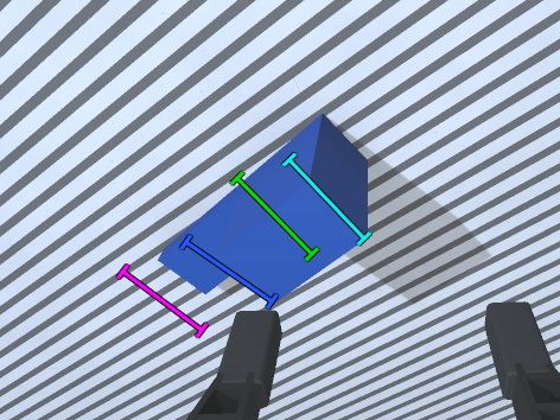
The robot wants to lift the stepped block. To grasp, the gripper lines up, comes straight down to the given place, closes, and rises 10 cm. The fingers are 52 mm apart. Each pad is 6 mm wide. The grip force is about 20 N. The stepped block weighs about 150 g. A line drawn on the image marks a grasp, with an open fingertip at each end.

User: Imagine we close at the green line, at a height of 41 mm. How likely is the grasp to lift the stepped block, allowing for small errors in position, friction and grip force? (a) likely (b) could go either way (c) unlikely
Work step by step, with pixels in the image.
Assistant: Open fingertips: [237, 178] and [311, 254]
Way in: clear.
The fingers overlap it by 29 mm from their tips.
Width at the pads: 34 mm
Once gripped, the pads press on it about 5° from head-on.
Weight: about 150 g
Center of mass: [284, 210], 0 mm horizontally from the middle of where it's gripped
The pads can hold that.
Answer: a
